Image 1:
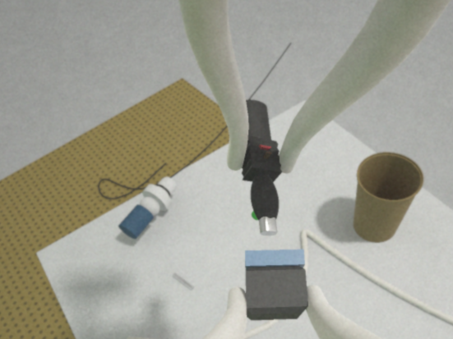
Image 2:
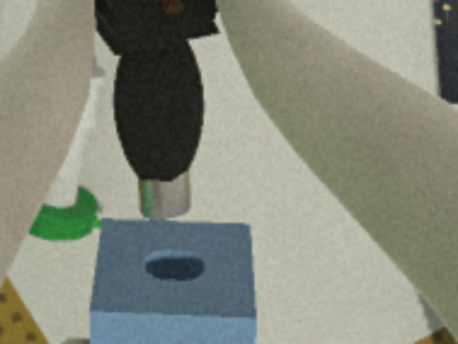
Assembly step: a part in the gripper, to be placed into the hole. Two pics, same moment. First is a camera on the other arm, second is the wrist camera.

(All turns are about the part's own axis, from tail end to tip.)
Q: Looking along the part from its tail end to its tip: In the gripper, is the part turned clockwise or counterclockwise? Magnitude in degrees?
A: 15° counterclockwise
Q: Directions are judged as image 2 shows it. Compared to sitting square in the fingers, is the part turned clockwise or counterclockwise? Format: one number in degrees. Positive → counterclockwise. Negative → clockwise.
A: 15
